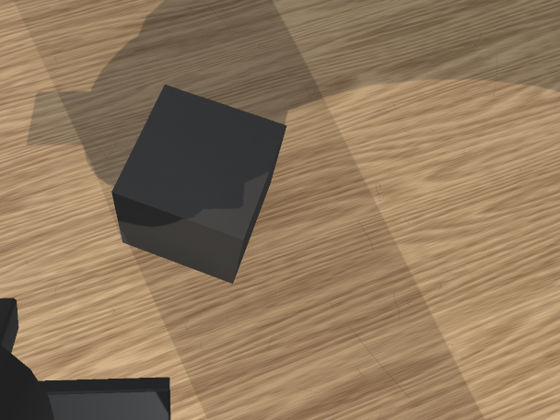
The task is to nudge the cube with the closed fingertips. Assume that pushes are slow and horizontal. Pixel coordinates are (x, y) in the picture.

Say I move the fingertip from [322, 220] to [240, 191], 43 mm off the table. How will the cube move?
It slides along with almost no turn.
